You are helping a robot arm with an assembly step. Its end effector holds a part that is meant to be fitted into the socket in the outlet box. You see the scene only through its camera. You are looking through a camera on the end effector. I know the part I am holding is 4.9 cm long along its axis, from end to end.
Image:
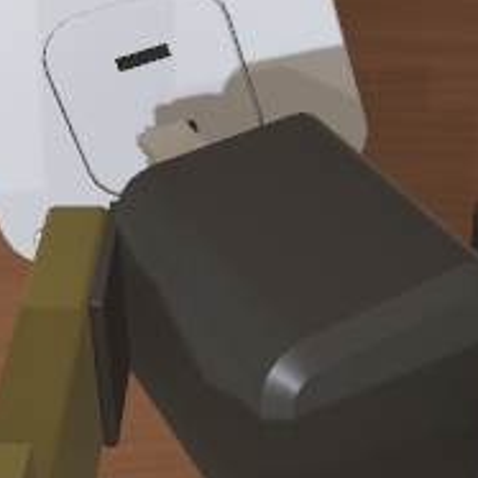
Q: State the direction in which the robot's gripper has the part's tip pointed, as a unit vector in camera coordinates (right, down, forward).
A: [-0.54, -0.36, 0.77]
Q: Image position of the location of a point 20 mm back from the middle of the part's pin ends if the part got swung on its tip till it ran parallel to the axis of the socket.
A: [177, 282]
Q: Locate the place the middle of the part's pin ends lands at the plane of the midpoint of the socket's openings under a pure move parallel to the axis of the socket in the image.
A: [155, 131]
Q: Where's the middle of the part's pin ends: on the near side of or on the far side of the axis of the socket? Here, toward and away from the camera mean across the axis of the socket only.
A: Far side
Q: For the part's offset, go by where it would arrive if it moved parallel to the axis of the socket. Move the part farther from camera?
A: No
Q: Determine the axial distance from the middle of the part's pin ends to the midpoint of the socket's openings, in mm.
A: 9.0
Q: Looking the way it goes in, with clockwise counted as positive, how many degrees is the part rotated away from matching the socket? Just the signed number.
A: +14
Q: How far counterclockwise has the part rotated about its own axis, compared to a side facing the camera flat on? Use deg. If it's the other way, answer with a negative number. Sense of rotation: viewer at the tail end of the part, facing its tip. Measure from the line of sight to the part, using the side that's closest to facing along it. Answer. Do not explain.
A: -29
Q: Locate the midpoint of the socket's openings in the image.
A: [157, 96]
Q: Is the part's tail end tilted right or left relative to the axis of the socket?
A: Right
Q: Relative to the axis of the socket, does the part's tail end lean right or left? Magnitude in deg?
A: 21 degrees right
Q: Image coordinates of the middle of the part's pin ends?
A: [161, 172]
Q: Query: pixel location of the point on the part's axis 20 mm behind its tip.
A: [240, 261]
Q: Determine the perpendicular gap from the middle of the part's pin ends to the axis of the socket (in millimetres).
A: 5.5
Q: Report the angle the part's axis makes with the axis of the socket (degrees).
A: 21
